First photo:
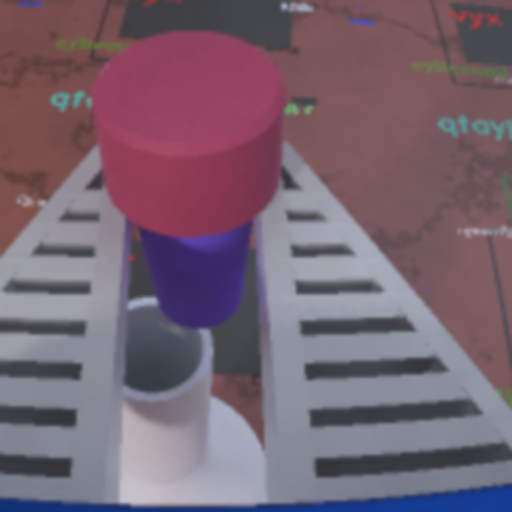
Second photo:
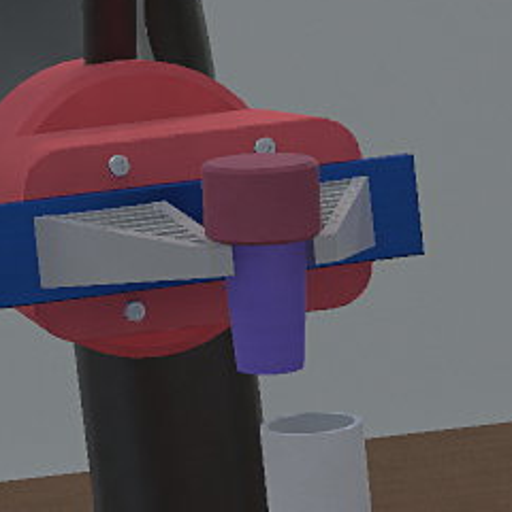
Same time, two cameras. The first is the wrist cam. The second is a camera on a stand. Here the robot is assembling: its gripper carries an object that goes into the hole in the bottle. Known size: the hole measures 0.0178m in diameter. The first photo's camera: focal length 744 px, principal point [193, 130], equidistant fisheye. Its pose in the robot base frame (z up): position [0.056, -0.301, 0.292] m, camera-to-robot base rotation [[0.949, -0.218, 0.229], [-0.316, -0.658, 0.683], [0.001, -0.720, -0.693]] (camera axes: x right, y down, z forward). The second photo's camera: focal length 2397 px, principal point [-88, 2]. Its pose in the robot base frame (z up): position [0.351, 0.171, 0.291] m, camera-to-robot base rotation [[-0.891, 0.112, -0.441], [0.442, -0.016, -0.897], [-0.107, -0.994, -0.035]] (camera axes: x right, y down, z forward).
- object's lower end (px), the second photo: [270, 367]
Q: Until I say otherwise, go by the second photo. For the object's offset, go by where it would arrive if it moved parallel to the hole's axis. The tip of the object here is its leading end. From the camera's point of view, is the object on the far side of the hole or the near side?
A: The near side
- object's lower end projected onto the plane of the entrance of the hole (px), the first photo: [198, 335]
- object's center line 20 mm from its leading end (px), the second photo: [265, 271]
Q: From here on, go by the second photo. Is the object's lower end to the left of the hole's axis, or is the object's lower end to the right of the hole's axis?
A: left
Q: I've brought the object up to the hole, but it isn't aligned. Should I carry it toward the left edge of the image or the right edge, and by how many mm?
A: The right edge, 7 mm
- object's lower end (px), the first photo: [198, 293]
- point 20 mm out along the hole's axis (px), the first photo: [146, 282]
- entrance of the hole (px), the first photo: [152, 347]
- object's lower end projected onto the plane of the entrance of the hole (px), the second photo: [277, 430]
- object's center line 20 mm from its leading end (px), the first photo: [194, 210]
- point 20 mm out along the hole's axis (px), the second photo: [301, 328]
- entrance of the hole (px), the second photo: [310, 423]
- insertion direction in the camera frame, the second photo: [0.11, 0.99, 0.04]
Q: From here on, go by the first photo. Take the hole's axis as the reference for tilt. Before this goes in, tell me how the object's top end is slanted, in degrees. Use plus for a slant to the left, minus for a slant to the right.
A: +2°
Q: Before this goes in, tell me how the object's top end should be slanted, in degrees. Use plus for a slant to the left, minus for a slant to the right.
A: -2°
